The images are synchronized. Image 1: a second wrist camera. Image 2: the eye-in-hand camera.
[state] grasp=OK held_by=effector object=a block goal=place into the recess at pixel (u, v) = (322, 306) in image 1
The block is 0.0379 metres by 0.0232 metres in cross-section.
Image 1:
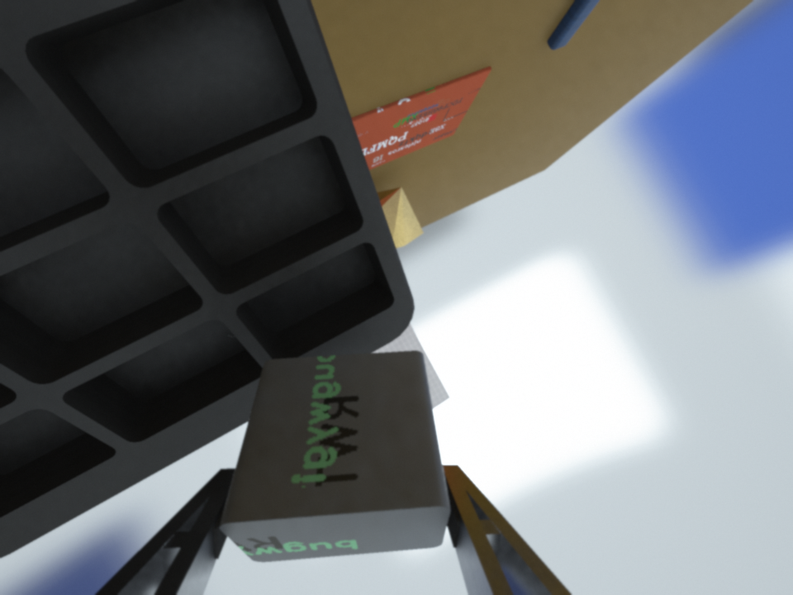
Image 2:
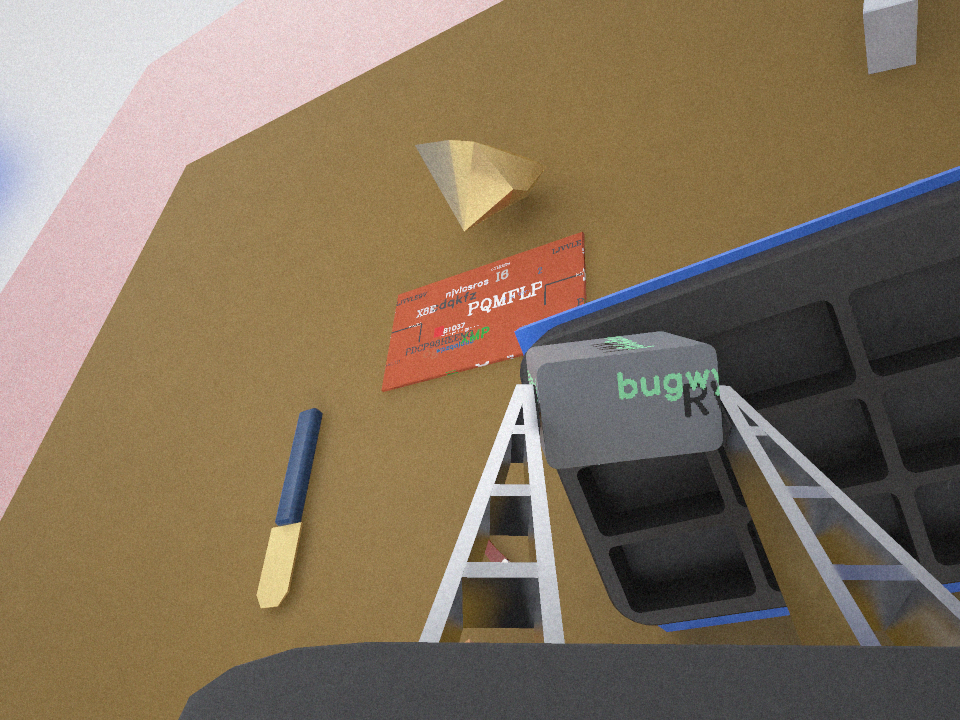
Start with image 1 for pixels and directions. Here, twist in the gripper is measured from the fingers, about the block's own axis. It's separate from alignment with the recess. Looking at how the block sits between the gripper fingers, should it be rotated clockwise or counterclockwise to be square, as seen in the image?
Clockwise
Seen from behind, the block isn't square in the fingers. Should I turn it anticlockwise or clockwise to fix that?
clockwise
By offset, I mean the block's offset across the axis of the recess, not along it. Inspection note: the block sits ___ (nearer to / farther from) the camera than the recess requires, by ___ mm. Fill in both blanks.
Farther from, 12.9 mm
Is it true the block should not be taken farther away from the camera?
Yes
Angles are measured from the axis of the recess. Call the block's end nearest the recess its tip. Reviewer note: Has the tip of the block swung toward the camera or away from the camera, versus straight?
The tip has swung 3° toward the camera.
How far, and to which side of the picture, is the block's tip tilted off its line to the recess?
21° to the right
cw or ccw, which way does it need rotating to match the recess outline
ccw
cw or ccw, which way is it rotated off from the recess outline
cw
